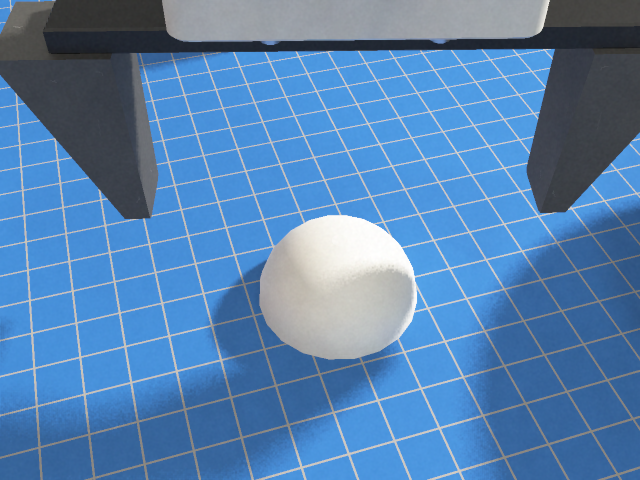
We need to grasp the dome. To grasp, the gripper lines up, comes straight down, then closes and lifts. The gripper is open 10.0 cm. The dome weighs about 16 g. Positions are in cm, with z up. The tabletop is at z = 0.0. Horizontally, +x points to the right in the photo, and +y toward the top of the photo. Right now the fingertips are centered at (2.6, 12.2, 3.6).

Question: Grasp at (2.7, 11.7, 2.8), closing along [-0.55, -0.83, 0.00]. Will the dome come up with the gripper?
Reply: No
